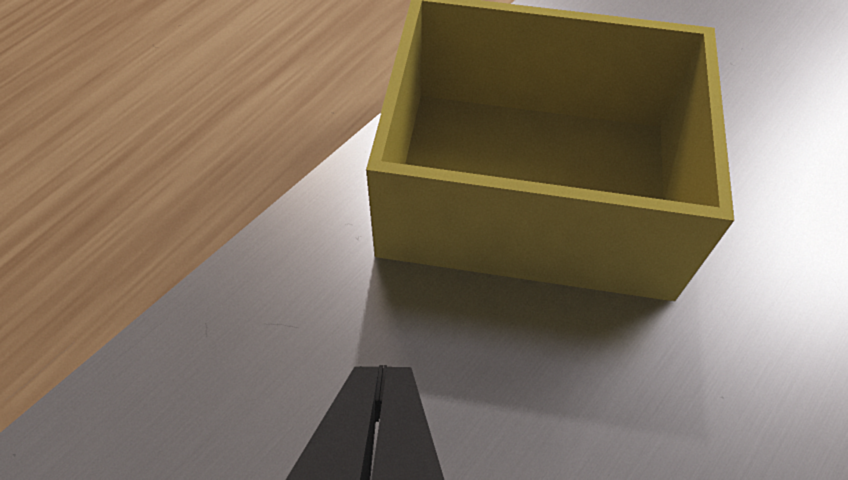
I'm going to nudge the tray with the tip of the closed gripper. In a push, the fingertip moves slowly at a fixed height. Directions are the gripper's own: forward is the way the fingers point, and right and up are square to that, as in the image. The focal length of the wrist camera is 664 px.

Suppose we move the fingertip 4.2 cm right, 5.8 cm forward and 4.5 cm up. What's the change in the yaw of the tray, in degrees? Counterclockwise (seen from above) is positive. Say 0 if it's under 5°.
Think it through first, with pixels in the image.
The push goes from (383, 375) to (515, 171).
In the image, it goes mostly up.
The center of mass is at (539, 154). Projected to the push's height, it's at (545, 130).
The push's line passes through the center of mass.
Pushing up, through the center of mass, slides it with almost no turn.
Answer: 0

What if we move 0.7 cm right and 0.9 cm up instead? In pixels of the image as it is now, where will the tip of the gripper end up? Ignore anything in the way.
(408, 348)

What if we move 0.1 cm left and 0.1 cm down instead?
(379, 378)

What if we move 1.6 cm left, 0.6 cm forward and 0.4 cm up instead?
(327, 352)

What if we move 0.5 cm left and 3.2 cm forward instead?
(375, 323)

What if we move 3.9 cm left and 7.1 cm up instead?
(223, 119)
